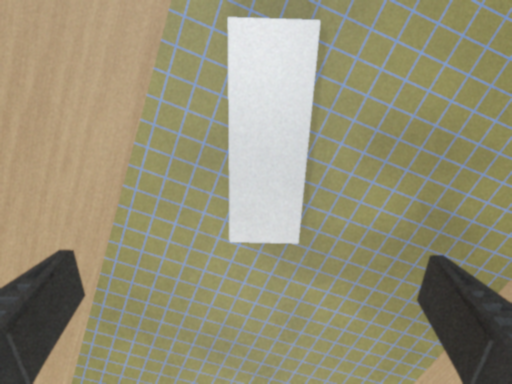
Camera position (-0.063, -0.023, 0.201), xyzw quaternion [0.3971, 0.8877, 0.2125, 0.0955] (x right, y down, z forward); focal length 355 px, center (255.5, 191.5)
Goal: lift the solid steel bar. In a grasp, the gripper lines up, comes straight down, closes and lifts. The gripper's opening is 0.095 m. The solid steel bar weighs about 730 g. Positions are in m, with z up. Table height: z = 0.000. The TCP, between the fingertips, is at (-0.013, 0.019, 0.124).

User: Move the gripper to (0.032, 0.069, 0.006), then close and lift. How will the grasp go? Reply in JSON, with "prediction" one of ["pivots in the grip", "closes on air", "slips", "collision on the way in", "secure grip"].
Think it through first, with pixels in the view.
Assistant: Open fingertips: (192, 235) and (336, 237)
Their height above the table: 0.006 m
Way in: clear.
The fingers overlap it by 0.012 m from their tips.
Width at the pads: 0.042 m
Once gripped, the pads press on it head-on.
Weight: about 730 g
Center of mass: (267, 142), 0.062 m horizontally from the middle of where it's gripped
That's more twist than the pads can resist.
Answer: {"prediction": "pivots in the grip"}

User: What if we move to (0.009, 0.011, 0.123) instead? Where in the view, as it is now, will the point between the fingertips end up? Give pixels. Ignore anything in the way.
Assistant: (182, 301)

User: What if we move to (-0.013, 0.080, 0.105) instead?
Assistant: (372, 325)

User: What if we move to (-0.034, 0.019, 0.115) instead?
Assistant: (299, 212)

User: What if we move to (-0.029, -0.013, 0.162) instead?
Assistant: (148, 267)
